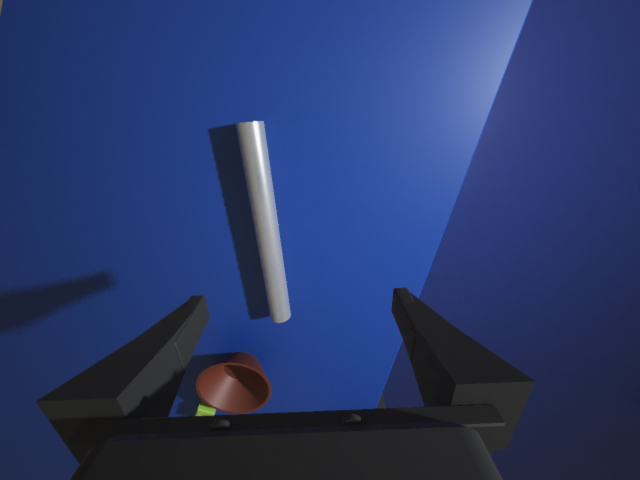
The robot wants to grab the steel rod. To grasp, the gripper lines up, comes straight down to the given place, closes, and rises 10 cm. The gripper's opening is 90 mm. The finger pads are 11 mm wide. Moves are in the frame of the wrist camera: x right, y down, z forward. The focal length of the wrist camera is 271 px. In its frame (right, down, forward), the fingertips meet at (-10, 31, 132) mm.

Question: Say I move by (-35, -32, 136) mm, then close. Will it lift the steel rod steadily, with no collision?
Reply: Yes.

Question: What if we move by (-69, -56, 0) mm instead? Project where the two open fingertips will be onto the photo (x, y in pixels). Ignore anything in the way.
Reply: (66, 192) and (251, 185)

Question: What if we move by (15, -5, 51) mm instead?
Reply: (260, 280) and (393, 275)

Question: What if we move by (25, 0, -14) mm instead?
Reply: (251, 314) and (456, 306)
